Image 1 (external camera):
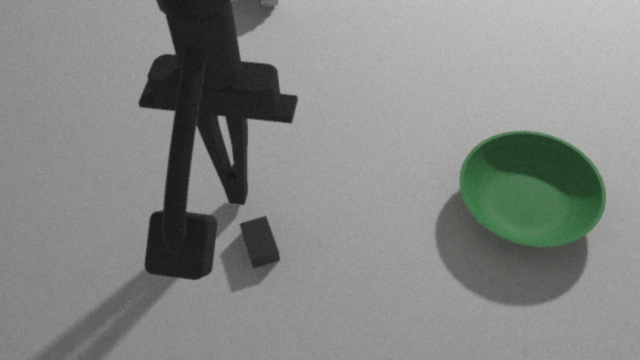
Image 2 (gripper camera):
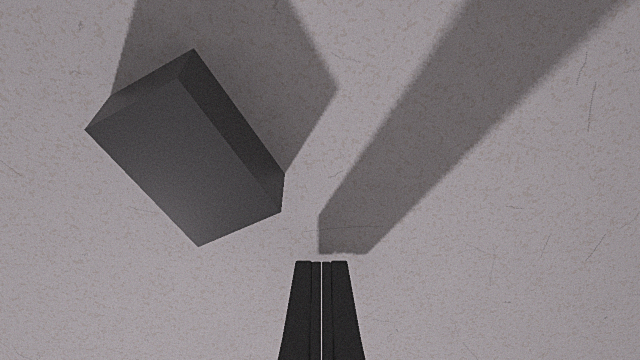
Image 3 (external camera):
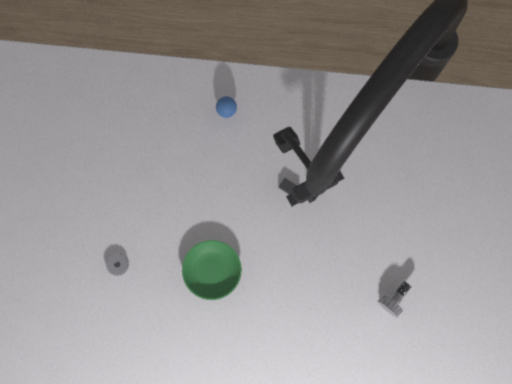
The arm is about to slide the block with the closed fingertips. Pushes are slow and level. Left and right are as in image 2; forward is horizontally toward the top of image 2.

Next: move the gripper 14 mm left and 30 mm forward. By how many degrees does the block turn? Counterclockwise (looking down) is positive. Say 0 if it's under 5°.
10
